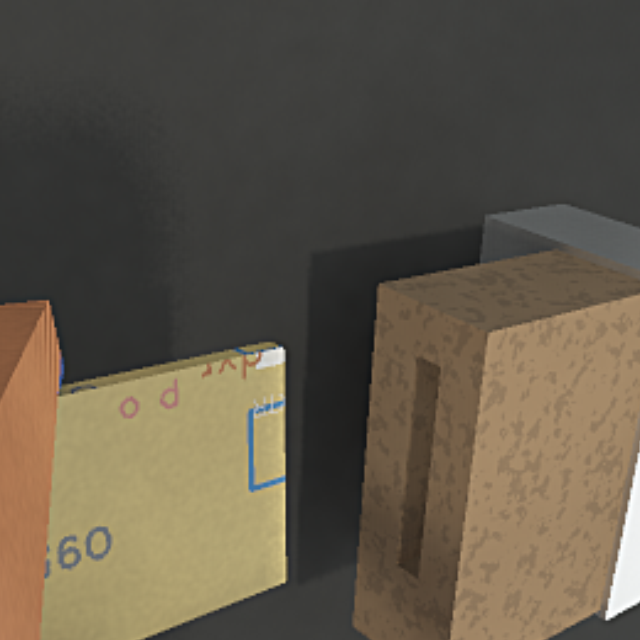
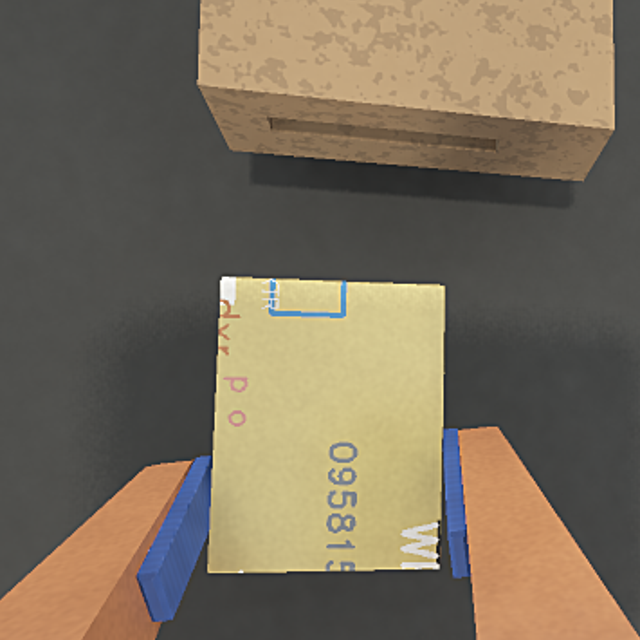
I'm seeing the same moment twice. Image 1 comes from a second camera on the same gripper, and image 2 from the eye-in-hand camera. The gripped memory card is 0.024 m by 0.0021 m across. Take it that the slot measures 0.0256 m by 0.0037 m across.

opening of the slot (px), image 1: (417, 471)
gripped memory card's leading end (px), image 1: (279, 465)
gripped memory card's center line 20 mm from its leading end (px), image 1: (82, 526)
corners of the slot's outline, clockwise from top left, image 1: (416, 354), (440, 366), (418, 579), (396, 564)
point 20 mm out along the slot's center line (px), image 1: (261, 526)
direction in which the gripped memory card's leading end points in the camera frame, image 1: [0.72, -0.23, 0.66]
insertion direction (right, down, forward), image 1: [0.73, -0.24, 0.64]
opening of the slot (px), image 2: (387, 135)
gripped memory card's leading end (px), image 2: (337, 283)
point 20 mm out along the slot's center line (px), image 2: (385, 305)
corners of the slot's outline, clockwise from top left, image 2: (266, 116), (499, 139), (496, 152), (271, 131)
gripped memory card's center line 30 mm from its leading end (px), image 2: (328, 551)
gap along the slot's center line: 17 mm
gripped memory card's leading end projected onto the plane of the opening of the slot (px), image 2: (339, 134)
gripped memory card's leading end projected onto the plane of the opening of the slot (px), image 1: (415, 423)
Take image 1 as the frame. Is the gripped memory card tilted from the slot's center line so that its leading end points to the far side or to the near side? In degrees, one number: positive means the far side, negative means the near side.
+1
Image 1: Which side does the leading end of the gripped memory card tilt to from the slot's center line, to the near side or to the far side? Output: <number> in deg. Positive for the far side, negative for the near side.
+1
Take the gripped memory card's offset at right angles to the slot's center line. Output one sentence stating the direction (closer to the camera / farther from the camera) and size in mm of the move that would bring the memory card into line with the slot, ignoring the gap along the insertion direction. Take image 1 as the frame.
Move it 2 mm farther from the camera.
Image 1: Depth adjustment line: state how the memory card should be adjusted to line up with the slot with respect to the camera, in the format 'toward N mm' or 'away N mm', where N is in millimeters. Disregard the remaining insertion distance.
away 2 mm
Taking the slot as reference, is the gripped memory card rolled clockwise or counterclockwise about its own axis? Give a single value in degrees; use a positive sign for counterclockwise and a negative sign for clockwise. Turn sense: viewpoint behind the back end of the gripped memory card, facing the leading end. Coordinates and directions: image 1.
+5
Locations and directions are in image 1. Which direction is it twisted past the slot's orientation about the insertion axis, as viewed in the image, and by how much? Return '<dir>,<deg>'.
counterclockwise,5
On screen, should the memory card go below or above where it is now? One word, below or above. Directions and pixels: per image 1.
below
